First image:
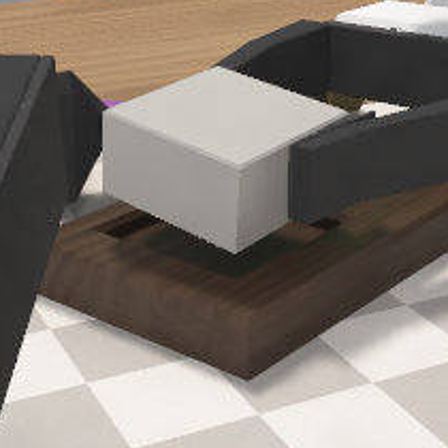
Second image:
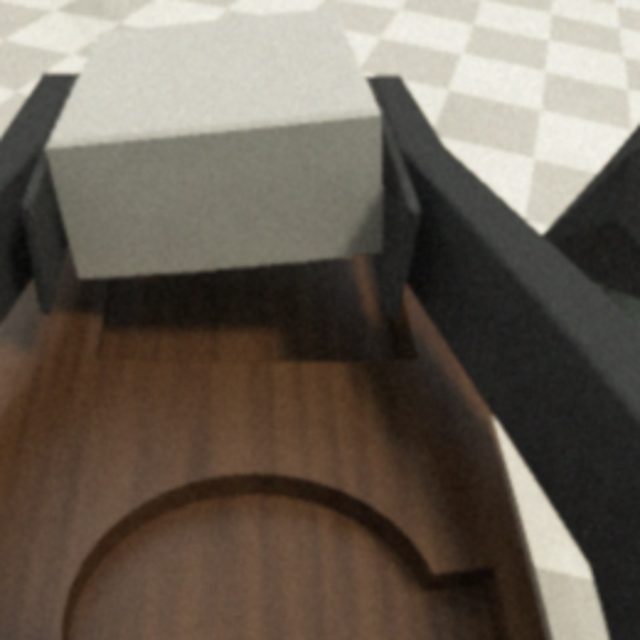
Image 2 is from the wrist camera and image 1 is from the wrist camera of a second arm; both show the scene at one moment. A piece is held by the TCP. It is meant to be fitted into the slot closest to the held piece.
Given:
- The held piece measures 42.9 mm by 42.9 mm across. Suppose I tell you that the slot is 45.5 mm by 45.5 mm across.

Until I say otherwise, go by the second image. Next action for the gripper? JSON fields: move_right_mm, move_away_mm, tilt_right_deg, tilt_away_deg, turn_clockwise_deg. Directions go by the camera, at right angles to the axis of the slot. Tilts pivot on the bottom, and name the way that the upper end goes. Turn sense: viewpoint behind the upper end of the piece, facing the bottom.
{"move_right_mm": 3.5, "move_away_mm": -3.8, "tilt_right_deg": 7, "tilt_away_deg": -4, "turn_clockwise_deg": 0}
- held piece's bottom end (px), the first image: (223, 192)
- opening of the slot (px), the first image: (223, 222)
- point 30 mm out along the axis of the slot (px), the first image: (222, 111)
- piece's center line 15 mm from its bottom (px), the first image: (226, 138)
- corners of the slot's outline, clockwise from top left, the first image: (98, 228), (214, 180), (346, 217), (236, 275)
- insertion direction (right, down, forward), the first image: [0.00, 0.96, 0.27]
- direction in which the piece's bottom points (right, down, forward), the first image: [-0.05, 0.92, 0.39]
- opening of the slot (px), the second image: (248, 254)
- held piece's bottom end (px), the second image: (229, 191)
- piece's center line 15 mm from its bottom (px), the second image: (218, 109)
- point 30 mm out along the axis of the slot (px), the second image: (254, 95)
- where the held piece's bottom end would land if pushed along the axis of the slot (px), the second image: (228, 239)
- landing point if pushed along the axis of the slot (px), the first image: (224, 230)
